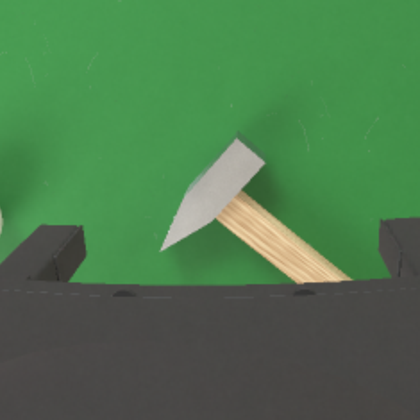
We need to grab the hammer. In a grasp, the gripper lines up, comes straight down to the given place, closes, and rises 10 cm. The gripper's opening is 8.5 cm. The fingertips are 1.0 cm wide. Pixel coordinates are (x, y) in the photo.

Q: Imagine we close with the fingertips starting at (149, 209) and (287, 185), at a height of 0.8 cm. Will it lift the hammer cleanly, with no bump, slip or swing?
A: Yes
